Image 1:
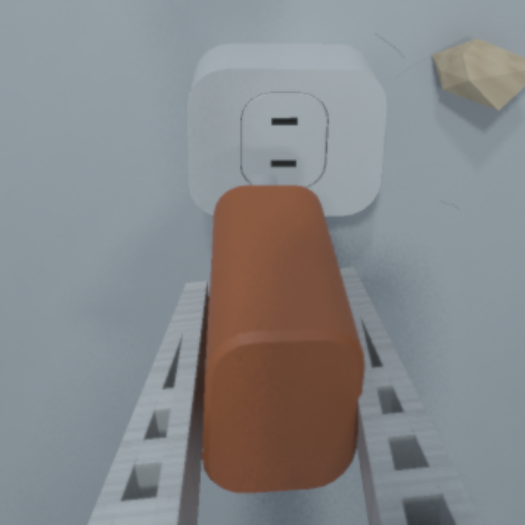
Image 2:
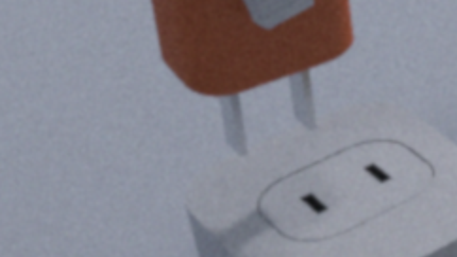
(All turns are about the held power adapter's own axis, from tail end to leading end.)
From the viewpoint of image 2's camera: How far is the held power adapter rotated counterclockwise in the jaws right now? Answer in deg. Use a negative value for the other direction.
-7.0

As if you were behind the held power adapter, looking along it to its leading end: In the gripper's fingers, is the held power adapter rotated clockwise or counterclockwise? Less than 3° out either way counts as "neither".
clockwise

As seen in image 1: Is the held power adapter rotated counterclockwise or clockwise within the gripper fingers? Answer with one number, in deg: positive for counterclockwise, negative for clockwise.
-7.0

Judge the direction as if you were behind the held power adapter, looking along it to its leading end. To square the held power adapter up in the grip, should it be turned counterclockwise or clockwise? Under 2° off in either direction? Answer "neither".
counterclockwise
